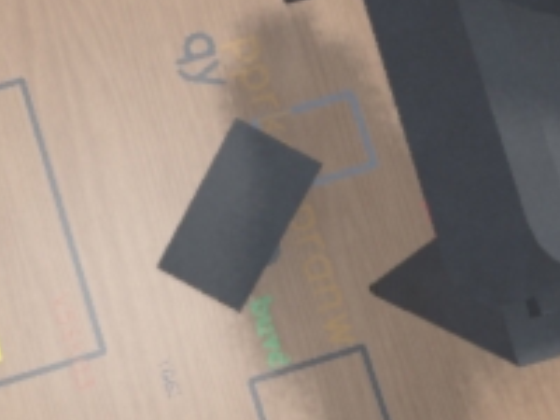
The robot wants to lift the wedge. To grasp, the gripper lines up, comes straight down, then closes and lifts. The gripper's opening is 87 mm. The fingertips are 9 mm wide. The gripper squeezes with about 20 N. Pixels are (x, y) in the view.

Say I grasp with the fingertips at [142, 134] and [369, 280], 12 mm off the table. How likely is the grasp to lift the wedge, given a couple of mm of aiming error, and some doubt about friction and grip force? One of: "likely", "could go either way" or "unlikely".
could go either way
